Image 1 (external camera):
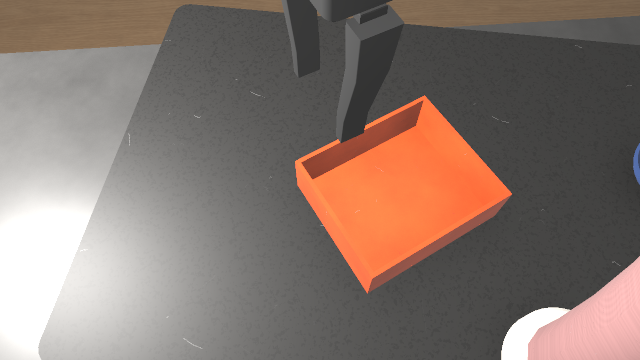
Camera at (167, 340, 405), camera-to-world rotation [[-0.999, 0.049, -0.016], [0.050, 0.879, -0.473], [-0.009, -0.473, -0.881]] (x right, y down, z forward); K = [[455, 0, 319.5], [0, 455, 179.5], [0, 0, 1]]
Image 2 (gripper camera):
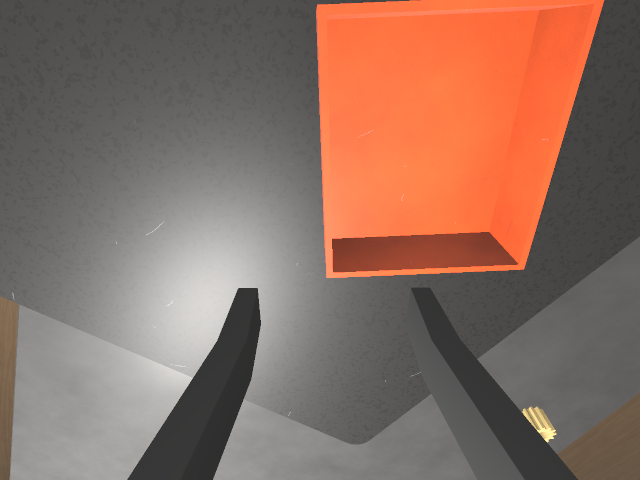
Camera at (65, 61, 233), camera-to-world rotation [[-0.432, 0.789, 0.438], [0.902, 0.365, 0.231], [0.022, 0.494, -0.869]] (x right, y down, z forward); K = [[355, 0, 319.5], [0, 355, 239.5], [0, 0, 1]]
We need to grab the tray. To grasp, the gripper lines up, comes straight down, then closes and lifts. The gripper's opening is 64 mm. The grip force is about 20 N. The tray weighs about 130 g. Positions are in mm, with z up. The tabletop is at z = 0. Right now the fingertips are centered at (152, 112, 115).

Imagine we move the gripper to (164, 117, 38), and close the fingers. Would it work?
Yes
